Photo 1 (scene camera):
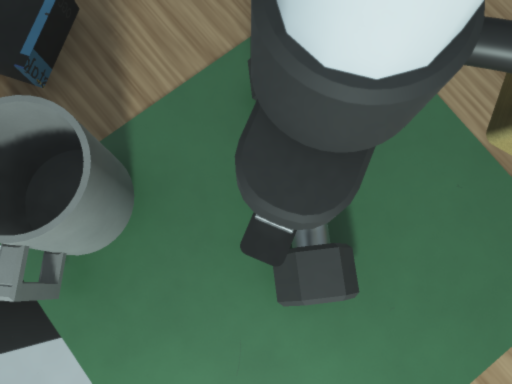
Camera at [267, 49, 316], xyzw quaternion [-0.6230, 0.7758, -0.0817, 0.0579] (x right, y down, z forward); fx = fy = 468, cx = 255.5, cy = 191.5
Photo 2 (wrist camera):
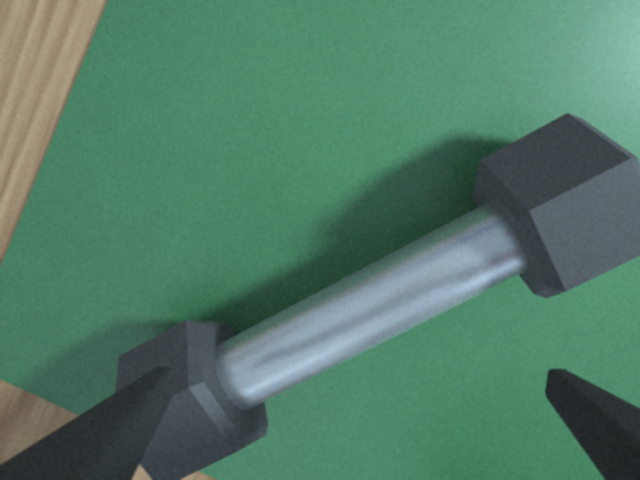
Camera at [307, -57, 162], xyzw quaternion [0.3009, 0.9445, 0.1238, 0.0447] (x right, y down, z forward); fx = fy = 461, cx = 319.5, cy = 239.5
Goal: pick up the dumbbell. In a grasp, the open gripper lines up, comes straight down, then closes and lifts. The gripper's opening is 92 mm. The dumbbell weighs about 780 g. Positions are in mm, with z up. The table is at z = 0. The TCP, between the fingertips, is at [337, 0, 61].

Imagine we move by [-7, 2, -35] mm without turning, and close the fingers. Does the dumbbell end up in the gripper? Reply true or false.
false
